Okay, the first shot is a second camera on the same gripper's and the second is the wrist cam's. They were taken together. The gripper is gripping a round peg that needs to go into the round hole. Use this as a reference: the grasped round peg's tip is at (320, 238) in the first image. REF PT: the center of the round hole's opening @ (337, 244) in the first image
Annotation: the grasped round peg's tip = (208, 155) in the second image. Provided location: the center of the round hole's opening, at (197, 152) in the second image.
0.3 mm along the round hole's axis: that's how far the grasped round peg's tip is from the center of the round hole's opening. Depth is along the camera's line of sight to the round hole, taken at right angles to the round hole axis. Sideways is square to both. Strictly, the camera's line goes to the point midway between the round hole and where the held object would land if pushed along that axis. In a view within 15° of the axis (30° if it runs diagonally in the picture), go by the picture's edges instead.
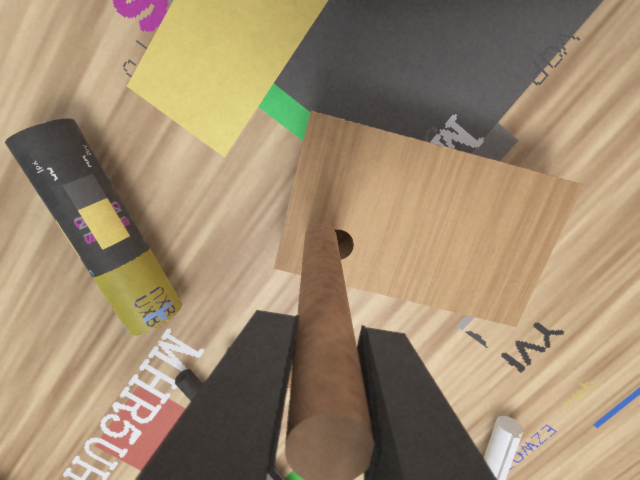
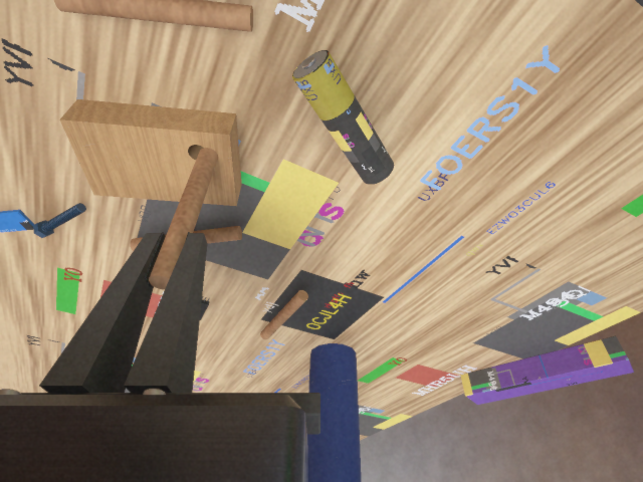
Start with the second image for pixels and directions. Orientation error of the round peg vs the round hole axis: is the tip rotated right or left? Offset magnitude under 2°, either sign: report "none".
none
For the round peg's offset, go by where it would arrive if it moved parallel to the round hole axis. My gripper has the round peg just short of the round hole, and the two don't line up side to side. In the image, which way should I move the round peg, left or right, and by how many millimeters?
Left, 5 mm
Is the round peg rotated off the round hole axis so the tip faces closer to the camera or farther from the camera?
closer
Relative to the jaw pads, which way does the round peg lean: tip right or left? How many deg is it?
2.4° right
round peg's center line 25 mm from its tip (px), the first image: (322, 271)
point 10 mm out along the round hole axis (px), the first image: (338, 257)
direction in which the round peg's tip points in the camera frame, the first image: [-0.01, -0.29, 0.96]
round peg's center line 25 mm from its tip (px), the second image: (195, 191)
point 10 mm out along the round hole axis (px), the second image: (192, 165)
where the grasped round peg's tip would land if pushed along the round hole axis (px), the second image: (208, 155)
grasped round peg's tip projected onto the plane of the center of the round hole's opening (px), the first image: (320, 238)
